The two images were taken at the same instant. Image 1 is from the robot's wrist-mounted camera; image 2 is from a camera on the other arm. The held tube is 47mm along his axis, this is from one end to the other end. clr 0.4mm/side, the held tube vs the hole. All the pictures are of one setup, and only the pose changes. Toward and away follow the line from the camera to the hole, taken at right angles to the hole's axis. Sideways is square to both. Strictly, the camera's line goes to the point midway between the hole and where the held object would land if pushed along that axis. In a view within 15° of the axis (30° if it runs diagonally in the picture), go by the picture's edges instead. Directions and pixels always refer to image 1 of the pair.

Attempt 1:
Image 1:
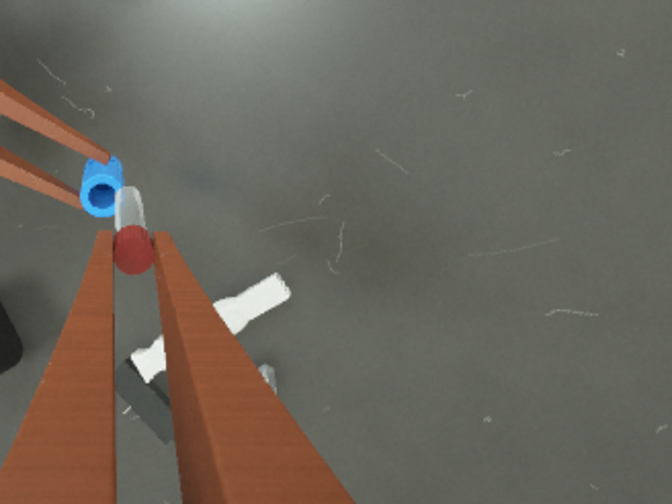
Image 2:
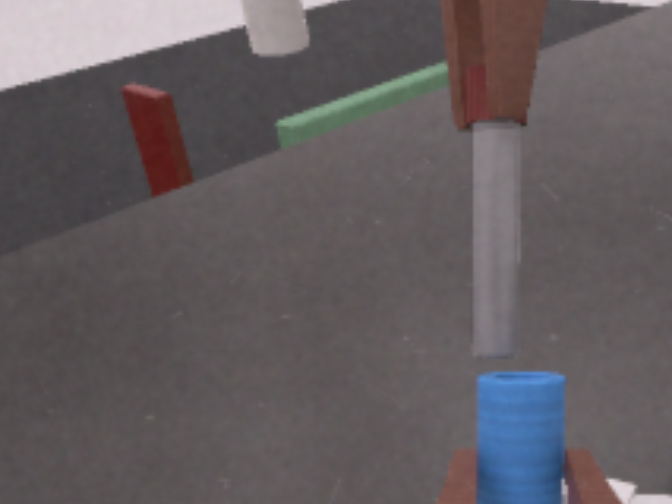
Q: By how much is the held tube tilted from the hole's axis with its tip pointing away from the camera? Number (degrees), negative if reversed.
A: 0
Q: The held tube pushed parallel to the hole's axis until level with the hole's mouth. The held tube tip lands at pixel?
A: (127, 194)

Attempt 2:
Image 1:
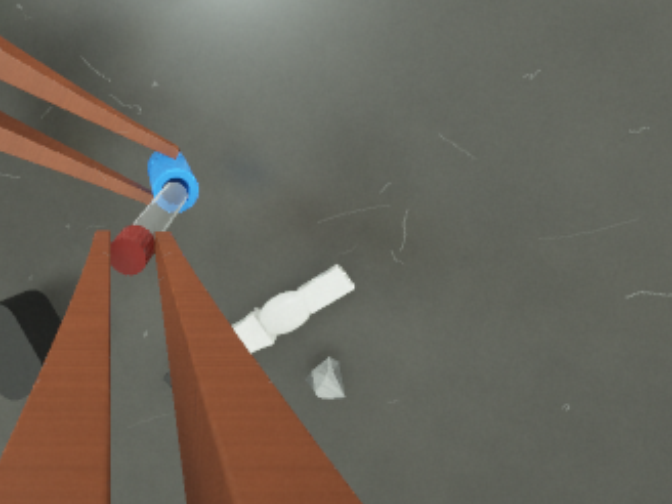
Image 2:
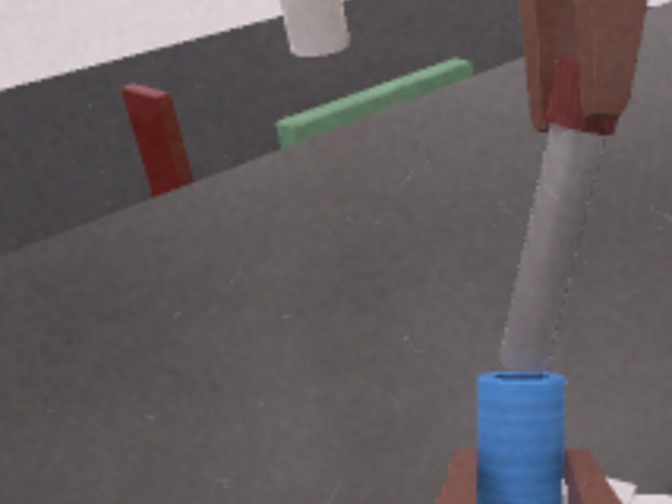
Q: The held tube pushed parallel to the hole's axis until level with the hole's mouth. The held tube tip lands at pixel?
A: (174, 191)

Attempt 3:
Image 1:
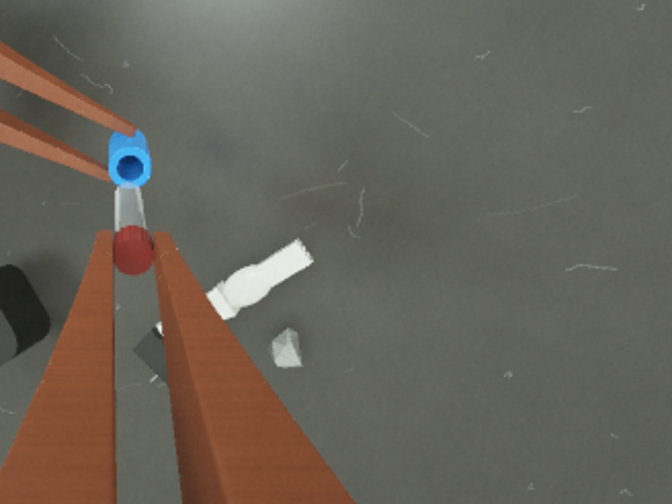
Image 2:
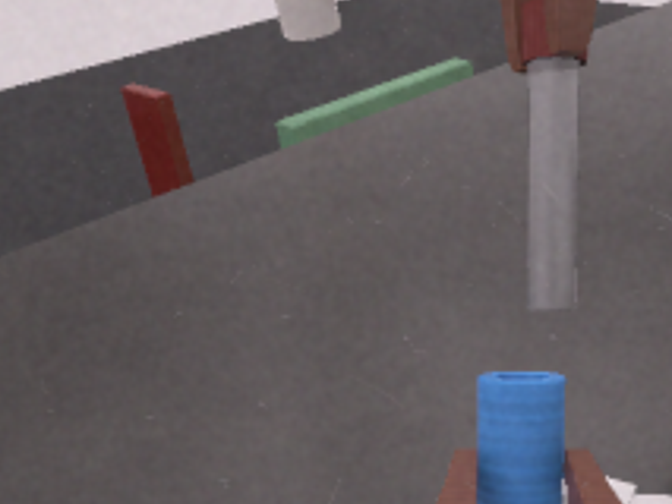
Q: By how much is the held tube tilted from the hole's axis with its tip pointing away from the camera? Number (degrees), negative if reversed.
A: 0
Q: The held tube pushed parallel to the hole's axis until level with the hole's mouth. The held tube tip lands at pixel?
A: (127, 182)

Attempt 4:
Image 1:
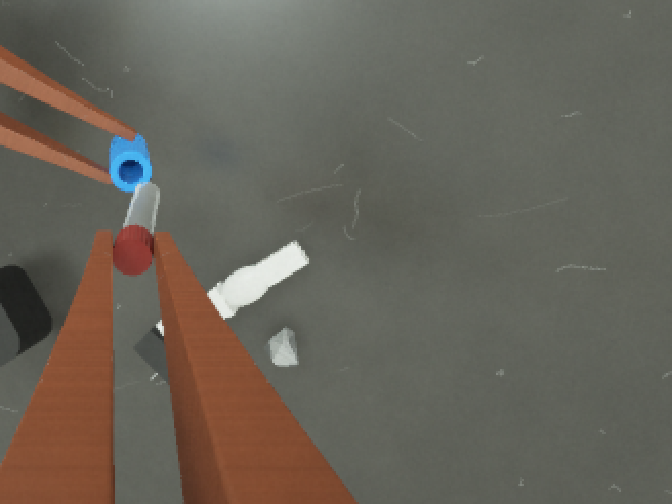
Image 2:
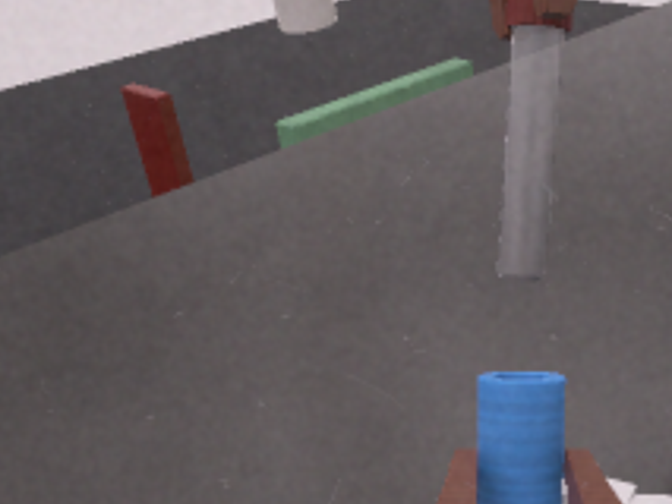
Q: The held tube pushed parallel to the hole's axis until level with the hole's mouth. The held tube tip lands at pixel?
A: (144, 177)
